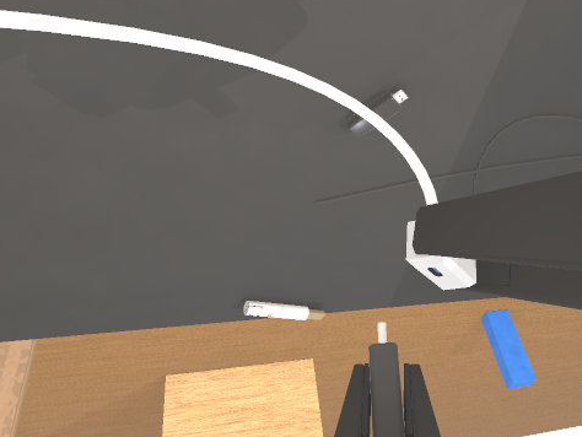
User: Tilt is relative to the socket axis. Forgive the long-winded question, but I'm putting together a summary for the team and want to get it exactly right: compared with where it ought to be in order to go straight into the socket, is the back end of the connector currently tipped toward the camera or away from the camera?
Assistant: Toward
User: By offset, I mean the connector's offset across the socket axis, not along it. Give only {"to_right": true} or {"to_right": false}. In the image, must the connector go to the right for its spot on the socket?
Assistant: {"to_right": true}
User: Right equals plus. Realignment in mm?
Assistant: 16 mm
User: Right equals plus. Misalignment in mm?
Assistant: -16 mm
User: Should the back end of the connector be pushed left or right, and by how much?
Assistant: Left, 7°
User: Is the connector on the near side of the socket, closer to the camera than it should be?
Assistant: Yes
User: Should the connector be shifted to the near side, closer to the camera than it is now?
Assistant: No
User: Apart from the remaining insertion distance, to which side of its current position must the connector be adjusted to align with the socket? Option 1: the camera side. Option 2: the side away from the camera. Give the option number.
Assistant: 2
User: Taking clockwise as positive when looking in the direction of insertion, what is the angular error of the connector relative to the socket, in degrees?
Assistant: 28°
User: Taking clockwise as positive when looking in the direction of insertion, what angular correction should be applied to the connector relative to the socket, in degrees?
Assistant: -28°
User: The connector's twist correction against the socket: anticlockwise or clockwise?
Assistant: The twist correction is anticlockwise.
